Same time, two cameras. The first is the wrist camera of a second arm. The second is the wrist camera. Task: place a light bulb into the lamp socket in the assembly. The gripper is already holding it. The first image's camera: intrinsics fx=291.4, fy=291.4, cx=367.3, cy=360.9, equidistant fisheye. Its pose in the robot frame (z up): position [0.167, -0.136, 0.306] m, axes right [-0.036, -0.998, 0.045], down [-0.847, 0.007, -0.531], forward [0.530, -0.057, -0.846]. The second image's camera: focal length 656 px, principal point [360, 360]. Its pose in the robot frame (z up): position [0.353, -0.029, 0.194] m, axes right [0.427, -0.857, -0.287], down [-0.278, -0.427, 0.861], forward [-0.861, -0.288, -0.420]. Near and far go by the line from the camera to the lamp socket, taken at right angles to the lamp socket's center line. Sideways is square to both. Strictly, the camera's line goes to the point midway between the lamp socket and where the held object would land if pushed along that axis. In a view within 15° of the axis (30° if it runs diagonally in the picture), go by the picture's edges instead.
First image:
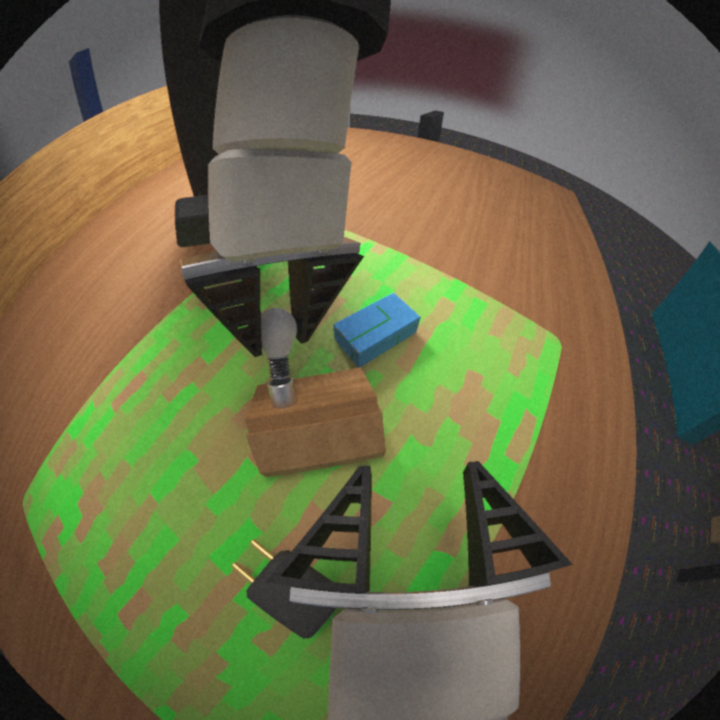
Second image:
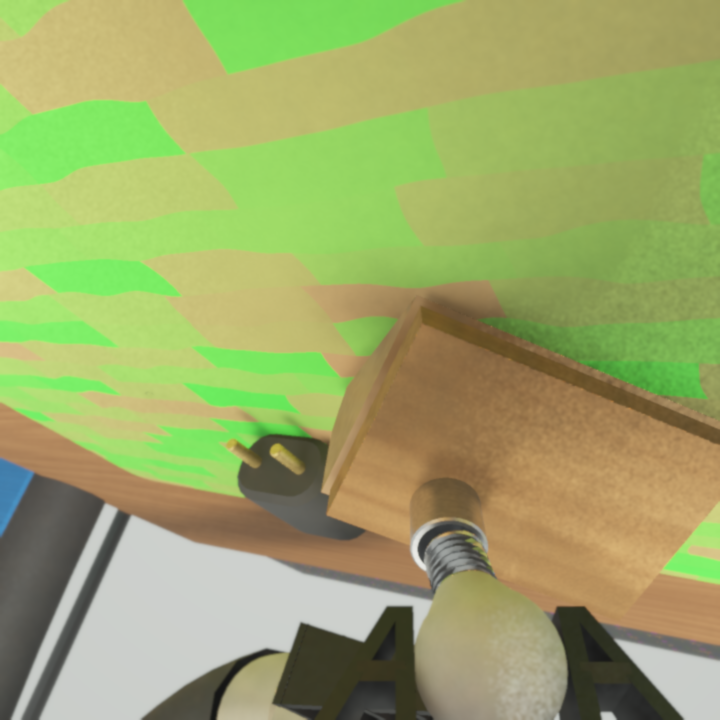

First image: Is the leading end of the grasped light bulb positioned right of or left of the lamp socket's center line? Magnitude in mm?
right, 0.5 mm

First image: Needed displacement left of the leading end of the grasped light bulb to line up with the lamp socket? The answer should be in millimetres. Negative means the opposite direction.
0.5

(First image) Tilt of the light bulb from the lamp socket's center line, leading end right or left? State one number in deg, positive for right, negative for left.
-6.0

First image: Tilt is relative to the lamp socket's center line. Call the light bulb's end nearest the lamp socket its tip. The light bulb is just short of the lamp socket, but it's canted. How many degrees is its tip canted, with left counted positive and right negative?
+6.0°

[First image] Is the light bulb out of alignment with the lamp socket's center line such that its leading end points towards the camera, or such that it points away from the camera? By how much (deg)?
towards, 5.6°

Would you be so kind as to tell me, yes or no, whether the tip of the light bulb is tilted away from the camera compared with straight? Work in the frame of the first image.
No

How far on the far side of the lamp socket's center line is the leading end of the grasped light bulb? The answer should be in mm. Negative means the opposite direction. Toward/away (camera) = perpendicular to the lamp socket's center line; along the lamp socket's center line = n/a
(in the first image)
1.0

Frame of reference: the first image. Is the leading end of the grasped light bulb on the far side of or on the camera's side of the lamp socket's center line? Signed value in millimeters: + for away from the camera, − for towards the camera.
1.0
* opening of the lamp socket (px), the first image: [280, 381]
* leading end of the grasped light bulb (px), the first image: [280, 376]
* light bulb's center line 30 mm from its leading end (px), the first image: [274, 322]
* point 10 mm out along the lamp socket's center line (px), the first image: [276, 364]
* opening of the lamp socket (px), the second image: [449, 549]
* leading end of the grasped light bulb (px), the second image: [454, 554]
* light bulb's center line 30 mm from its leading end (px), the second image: [495, 684]
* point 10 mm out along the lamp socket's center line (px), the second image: [452, 587]
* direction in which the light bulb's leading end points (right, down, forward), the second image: [-0.07, -0.37, 0.93]
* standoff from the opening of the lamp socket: 2.1 mm
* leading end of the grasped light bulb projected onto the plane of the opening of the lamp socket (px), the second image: [453, 546]
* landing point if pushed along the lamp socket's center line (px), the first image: [280, 380]

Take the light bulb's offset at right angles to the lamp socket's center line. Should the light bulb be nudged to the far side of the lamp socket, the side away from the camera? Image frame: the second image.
Yes
